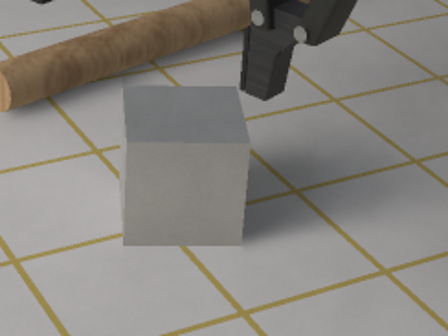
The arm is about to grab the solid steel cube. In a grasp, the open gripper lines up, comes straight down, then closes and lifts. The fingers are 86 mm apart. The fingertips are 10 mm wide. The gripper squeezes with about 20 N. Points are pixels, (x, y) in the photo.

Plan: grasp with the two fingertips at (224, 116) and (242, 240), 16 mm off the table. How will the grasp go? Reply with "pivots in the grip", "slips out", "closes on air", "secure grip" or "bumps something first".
secure grip
